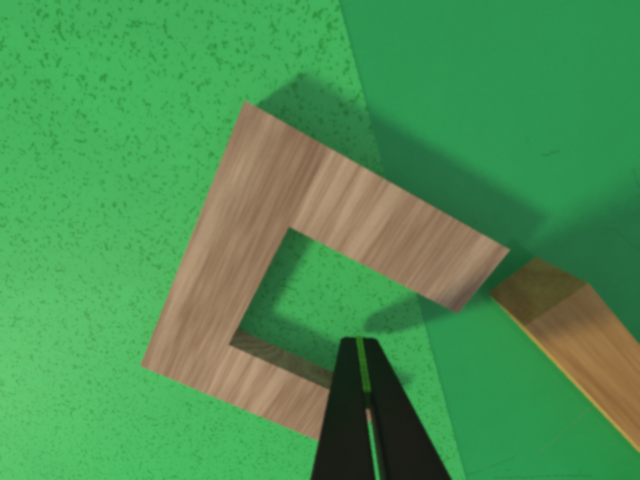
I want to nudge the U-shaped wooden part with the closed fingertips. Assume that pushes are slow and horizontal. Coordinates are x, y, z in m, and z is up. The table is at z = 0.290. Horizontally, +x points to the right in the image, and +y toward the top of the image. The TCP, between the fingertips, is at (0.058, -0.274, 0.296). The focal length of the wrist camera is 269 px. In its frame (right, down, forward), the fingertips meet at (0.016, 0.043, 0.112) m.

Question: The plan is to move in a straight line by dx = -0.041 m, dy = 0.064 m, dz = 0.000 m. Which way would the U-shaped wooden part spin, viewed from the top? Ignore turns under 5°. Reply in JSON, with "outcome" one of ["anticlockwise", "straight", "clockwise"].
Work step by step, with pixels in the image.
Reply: The push goes from (358, 343) to (246, 186).
In the image, it goes mostly up.
The center of mass is at (289, 298).
The push's line passes right of the center of mass.
Pushing up, right of the center of mass, turns it counterclockwise.
Answer: {"outcome": "anticlockwise"}
